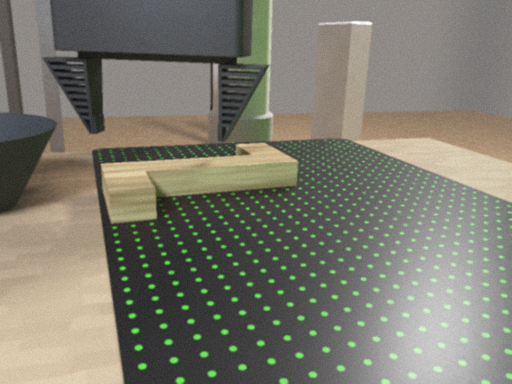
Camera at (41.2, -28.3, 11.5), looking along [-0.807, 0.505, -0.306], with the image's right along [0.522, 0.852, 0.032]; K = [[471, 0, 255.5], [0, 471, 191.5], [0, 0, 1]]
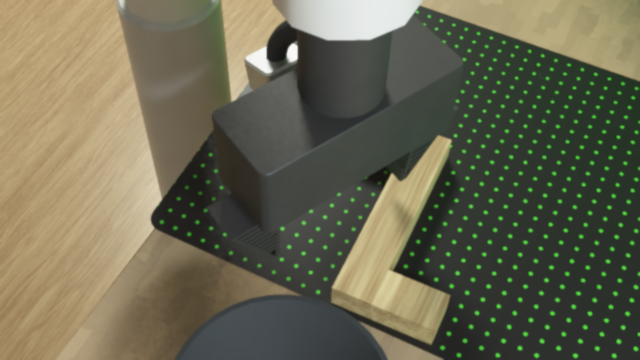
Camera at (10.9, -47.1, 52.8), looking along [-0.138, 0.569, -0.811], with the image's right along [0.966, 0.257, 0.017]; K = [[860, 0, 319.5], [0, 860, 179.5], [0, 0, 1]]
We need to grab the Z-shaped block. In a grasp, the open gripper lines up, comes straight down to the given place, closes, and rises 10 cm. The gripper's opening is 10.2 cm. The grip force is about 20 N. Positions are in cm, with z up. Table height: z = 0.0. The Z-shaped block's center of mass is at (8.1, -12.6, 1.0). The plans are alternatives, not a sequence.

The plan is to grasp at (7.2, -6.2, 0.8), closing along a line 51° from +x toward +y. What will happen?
It's held firmly, and lifts cleanly.

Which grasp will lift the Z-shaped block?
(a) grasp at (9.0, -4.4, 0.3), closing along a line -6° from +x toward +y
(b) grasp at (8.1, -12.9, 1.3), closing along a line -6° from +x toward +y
(b)

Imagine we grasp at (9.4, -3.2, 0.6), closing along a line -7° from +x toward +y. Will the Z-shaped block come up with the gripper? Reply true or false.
false
